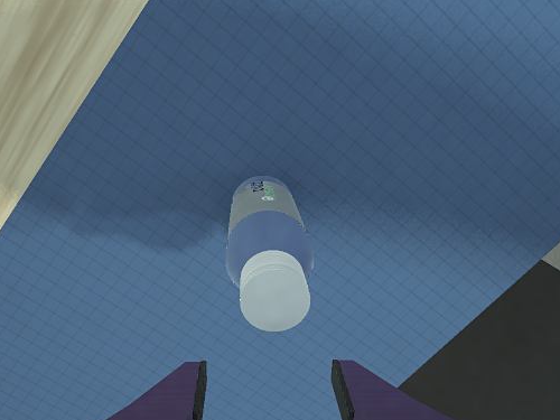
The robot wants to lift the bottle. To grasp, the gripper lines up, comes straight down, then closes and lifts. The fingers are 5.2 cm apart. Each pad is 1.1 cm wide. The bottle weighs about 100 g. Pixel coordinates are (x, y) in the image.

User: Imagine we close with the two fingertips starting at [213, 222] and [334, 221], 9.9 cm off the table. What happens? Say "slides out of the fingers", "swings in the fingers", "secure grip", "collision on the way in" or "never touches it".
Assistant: never touches it
